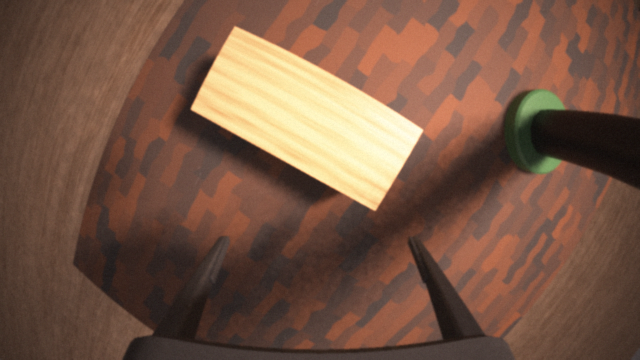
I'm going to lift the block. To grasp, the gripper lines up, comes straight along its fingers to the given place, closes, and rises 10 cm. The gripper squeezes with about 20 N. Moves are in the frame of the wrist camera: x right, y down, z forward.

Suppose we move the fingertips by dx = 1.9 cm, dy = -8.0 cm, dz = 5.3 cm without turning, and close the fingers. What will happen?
A finger hits the block on the way in.

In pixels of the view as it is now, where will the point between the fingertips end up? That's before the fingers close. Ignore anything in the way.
(346, 106)

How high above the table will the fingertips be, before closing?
5.5 cm
